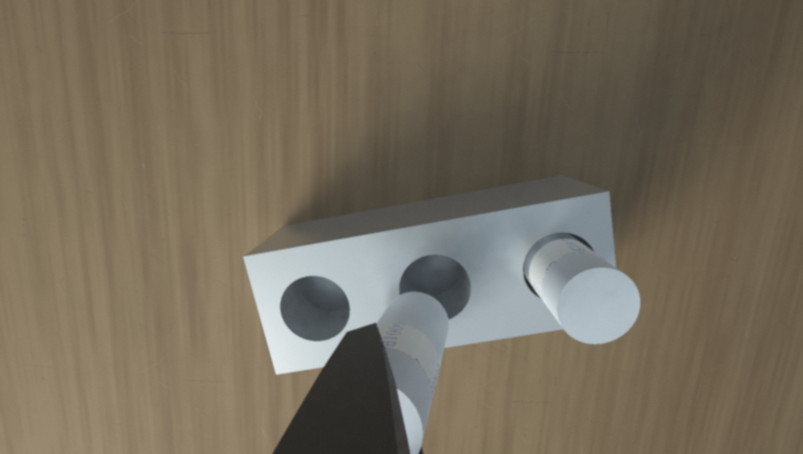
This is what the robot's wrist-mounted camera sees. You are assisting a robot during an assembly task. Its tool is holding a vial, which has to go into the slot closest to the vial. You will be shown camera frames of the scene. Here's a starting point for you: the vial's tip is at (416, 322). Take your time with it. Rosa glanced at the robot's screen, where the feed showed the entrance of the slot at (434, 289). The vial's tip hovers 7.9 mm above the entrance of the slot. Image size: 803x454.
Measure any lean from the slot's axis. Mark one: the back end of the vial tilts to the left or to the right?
left
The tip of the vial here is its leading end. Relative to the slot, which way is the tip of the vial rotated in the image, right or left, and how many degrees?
Right, 9.0 degrees
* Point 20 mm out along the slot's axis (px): (437, 311)
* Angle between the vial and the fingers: 12.4°
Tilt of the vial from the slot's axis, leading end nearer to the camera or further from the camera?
Further
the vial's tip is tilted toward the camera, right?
no
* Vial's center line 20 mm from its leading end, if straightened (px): (416, 350)
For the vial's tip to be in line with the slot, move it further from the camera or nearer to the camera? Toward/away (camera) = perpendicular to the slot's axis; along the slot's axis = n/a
Nearer
